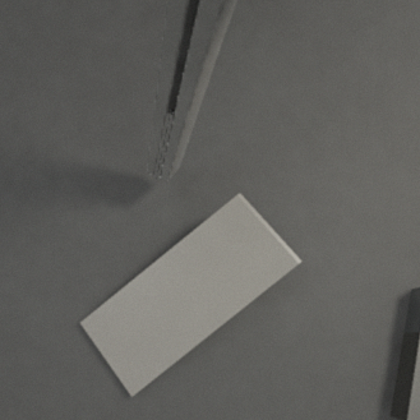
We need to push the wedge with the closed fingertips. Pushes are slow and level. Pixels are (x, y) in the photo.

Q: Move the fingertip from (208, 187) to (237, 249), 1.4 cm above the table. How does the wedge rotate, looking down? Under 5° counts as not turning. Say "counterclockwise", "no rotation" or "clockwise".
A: clockwise
